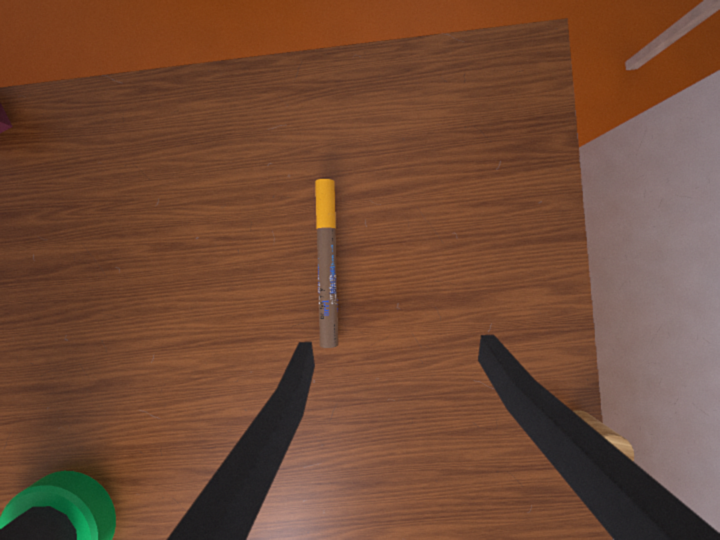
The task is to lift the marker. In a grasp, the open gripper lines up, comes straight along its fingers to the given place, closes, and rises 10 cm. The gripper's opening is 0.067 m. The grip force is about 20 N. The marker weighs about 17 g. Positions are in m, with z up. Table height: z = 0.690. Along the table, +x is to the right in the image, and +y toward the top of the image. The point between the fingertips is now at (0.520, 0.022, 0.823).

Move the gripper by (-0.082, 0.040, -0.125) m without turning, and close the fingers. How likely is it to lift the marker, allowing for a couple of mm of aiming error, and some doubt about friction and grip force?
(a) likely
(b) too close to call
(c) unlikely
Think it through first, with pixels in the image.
Open fingertips: (246, 261) and (323, 257)
Their height above the table: 0.008 m
Way in: a finger hits the marker at (325, 268).
Answer: c

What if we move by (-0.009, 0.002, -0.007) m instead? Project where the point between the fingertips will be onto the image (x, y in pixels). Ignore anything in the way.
(372, 341)

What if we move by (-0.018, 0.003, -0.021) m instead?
(353, 331)

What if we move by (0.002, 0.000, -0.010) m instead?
(397, 344)

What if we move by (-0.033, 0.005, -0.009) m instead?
(319, 333)

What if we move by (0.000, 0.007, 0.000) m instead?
(395, 334)

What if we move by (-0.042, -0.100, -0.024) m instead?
(306, 534)

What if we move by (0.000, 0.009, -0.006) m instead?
(394, 325)

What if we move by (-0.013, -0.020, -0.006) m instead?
(363, 392)
